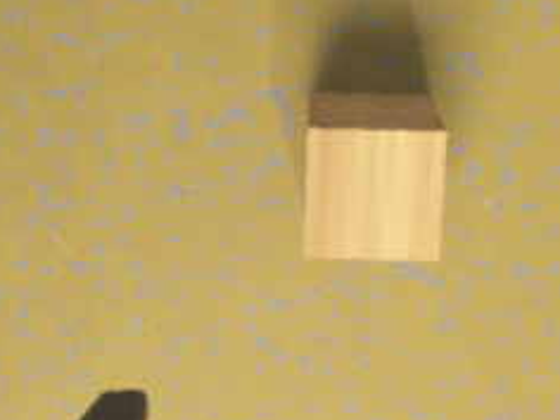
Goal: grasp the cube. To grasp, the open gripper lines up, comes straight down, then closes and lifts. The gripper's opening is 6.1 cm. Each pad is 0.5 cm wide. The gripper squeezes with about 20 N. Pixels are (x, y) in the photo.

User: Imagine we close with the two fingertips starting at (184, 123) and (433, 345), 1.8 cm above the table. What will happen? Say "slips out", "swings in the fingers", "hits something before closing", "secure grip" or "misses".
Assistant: slips out
